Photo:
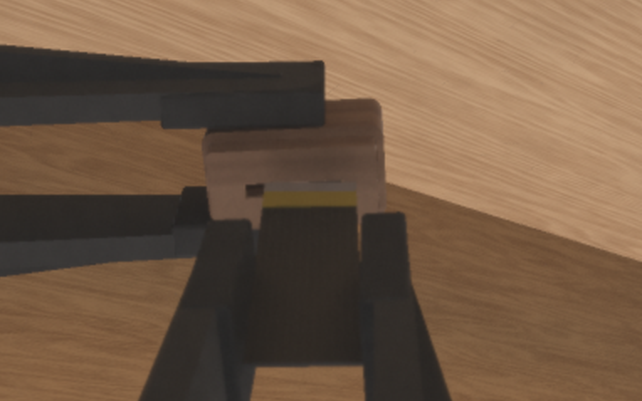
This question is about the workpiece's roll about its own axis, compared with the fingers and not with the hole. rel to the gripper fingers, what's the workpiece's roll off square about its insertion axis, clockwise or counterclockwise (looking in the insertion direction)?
clockwise
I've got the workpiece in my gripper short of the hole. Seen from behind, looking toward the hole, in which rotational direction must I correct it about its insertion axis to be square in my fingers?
Counter-clockwise
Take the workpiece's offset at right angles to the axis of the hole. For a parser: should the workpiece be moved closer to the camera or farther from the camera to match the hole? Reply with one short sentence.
It should be moved farther from the camera.
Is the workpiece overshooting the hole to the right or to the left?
right
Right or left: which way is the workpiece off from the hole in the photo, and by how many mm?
Right, 3 mm
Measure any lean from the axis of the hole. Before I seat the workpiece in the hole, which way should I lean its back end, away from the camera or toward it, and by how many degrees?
Toward the camera, by 2 degrees.
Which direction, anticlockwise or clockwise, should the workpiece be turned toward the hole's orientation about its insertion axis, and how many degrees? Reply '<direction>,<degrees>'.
anticlockwise,3
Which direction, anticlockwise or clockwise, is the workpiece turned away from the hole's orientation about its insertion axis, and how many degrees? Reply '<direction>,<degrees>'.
clockwise,3
